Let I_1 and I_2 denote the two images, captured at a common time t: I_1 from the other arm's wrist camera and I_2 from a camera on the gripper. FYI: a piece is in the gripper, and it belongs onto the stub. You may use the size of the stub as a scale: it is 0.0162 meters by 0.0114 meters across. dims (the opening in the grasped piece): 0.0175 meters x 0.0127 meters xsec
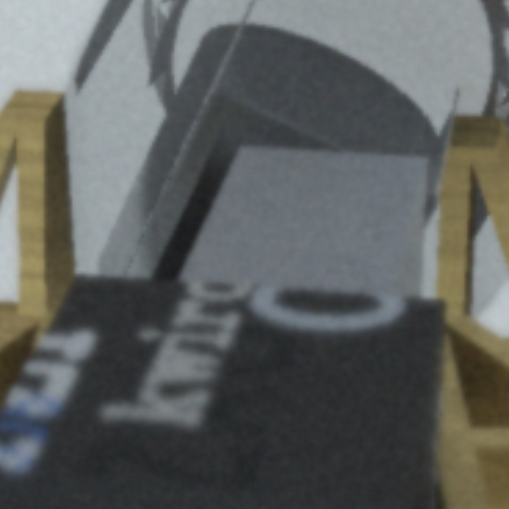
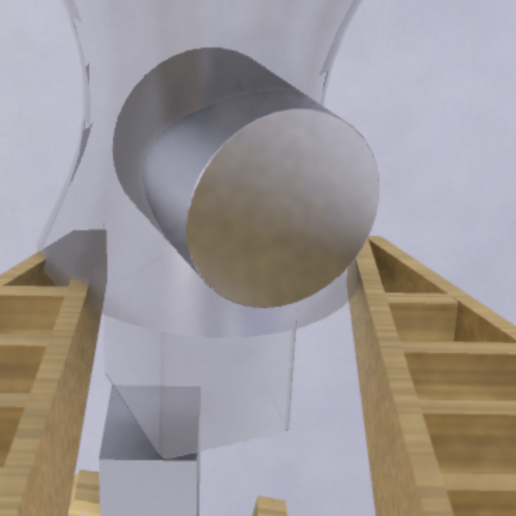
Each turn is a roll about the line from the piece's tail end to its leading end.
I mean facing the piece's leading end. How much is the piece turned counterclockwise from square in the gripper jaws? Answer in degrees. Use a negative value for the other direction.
-24
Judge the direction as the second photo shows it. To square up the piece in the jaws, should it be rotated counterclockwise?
no
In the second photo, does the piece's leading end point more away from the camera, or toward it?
away
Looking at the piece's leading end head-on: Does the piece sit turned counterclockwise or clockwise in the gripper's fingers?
clockwise
